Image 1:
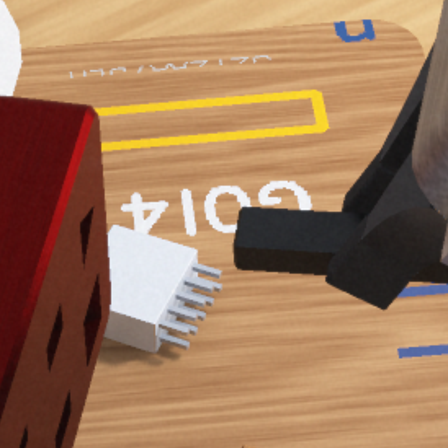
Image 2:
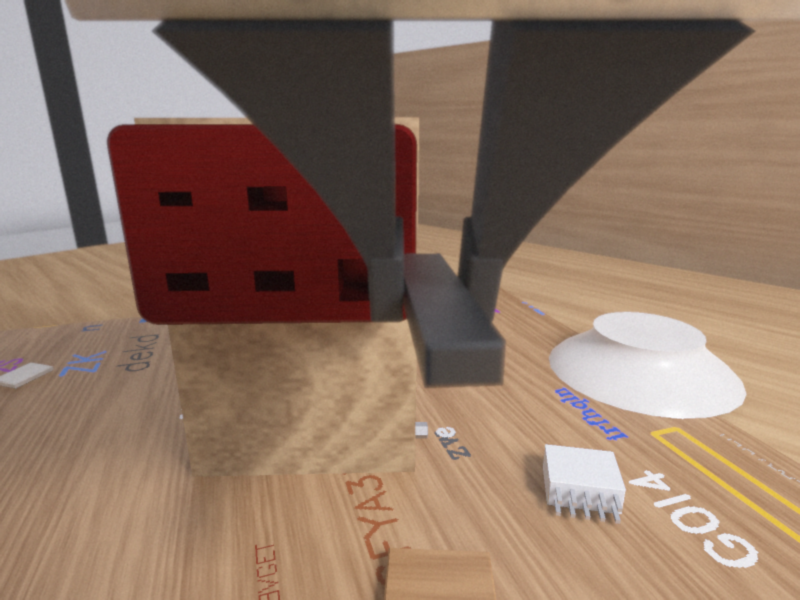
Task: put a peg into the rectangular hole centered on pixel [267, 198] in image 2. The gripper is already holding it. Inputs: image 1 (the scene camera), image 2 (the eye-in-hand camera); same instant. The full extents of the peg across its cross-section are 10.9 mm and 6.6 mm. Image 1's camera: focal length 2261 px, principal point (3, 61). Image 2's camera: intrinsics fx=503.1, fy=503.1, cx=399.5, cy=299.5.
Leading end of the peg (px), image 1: (236, 237)
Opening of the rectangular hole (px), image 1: (54, 337)
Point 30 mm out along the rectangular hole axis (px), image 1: (219, 360)
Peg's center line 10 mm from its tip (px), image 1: (287, 240)
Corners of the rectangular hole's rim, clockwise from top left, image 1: (60, 301), (63, 326), (49, 374), (46, 348)
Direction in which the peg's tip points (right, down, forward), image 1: [-0.97, -0.05, 0.23]
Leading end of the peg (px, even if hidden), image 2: (418, 265)
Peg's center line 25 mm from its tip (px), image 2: (430, 292)
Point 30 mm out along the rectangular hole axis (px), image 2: (239, 216)
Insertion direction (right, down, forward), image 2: [-0.03, -0.33, 0.94]
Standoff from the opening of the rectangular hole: 26 mm
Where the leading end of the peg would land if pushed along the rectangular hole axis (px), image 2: (412, 243)
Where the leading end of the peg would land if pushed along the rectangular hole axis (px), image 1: (106, 221)
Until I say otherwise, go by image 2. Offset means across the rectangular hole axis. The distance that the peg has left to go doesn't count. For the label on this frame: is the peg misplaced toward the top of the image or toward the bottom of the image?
Bottom
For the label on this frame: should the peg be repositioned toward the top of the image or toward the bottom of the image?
Top
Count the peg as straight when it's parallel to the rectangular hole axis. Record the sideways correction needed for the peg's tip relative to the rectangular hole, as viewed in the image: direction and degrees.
Right, 2.1°
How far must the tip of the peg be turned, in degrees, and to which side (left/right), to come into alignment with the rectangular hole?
2.1 degrees, right
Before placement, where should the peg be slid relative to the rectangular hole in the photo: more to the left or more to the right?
It should be slid more to the left.
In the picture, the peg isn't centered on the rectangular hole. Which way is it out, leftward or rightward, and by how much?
Rightward, 42 mm
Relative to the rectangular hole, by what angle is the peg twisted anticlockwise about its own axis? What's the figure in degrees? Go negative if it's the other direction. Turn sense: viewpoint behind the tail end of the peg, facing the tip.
0.0
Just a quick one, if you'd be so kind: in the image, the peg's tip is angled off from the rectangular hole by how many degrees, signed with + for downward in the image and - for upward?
+2.7°
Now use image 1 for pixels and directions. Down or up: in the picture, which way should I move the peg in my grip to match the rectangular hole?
down
